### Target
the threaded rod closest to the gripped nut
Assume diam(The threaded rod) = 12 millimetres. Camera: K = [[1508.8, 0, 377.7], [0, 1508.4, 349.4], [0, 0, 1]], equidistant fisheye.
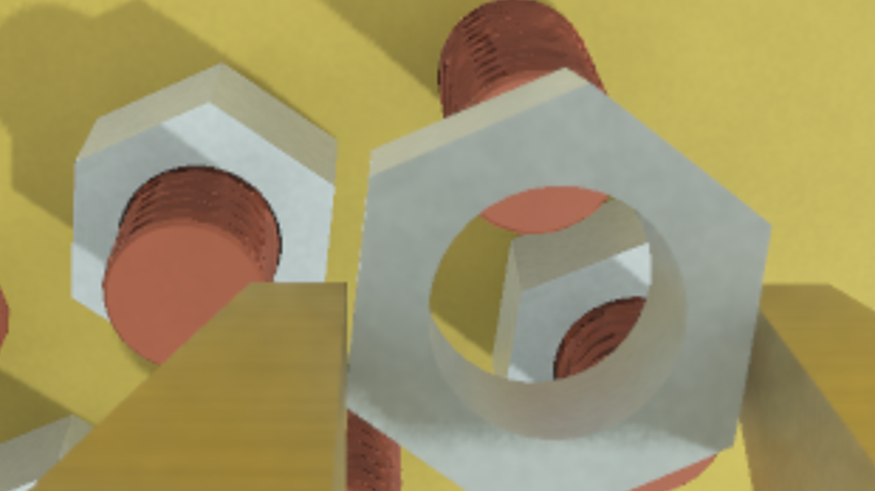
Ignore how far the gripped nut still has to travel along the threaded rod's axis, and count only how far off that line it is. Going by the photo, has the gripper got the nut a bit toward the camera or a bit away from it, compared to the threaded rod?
A bit toward the camera, 1.1 mm.
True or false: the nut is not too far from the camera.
True
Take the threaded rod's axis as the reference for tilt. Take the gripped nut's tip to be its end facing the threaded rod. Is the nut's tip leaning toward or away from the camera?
It's leaning away from the camera.
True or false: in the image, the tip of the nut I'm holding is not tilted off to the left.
False
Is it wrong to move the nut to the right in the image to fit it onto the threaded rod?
No
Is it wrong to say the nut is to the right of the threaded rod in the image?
Yes
